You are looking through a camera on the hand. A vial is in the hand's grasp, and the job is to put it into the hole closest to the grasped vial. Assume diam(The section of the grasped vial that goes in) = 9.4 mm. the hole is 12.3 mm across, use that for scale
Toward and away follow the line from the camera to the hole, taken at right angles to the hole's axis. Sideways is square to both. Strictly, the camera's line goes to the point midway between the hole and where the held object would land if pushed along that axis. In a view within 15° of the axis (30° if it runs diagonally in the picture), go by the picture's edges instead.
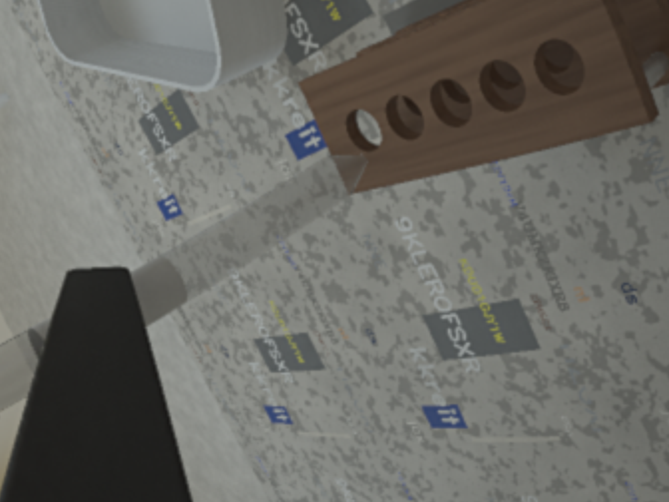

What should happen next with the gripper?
It's lined up and straight, so guide it straight in.
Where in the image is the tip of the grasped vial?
(362, 160)
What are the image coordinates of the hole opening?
(450, 103)
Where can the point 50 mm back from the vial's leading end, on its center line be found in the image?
(177, 276)
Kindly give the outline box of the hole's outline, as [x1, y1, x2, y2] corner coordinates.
[430, 78, 472, 127]
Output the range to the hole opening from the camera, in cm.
19.0 cm
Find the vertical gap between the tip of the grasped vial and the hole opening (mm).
34 mm
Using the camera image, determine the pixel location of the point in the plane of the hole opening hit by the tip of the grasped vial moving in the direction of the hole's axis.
(451, 101)
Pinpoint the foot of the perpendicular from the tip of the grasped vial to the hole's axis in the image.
(362, 161)
